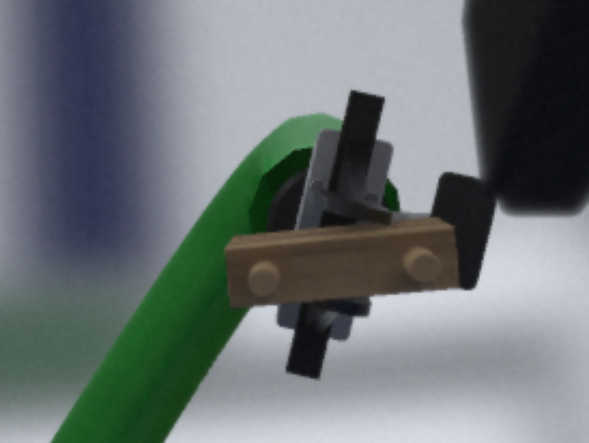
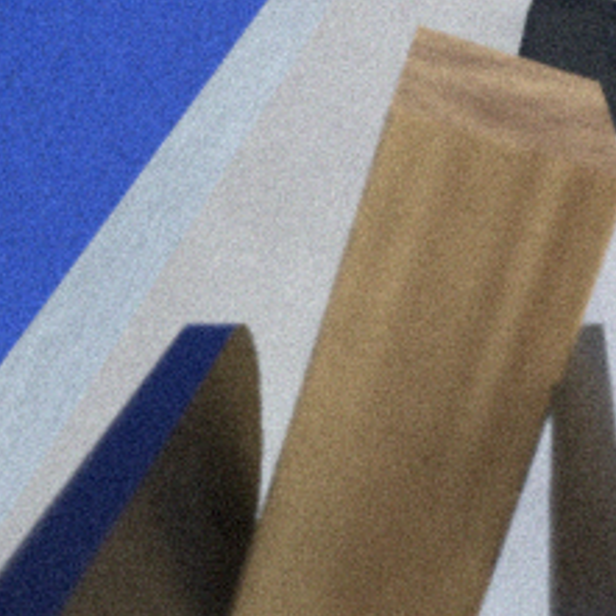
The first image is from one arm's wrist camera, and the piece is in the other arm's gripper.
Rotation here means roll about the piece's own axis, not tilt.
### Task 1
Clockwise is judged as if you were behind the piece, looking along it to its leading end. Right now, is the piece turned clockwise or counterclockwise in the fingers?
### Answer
Clockwise

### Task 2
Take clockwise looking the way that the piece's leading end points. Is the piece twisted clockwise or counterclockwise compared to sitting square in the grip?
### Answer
Clockwise
